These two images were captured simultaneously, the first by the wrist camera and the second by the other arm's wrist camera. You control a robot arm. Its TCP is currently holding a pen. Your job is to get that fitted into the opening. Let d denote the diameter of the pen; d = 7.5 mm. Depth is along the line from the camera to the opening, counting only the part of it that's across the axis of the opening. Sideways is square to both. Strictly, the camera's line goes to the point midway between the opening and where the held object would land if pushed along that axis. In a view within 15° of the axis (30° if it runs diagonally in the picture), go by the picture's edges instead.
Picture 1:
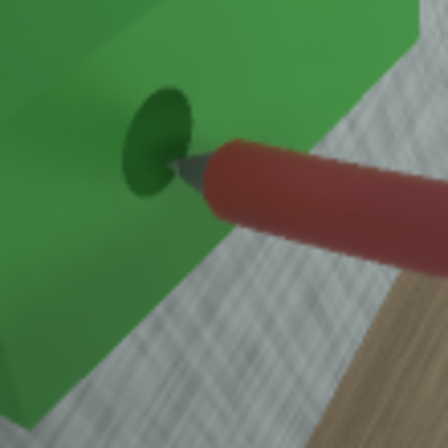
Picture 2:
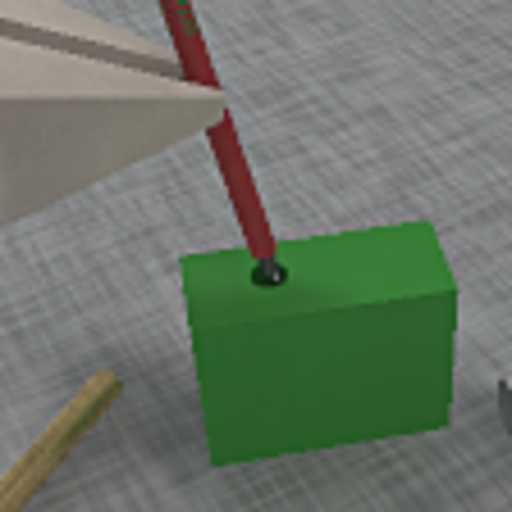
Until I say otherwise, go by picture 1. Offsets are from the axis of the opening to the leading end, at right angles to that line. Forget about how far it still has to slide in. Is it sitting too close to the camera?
No
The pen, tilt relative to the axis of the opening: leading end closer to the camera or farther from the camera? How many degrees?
farther, 21.4 degrees
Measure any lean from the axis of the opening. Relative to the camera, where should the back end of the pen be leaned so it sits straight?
Away from the camera
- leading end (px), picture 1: [172, 164]
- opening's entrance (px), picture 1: [158, 142]
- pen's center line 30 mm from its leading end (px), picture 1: [414, 223]
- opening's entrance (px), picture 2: [269, 275]
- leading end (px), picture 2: [274, 281]
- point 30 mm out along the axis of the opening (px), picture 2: [261, 189]
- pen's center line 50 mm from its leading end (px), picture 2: [214, 112]
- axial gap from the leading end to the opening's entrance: 0 mm
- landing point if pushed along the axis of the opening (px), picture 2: [274, 281]
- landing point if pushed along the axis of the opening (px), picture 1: [170, 163]
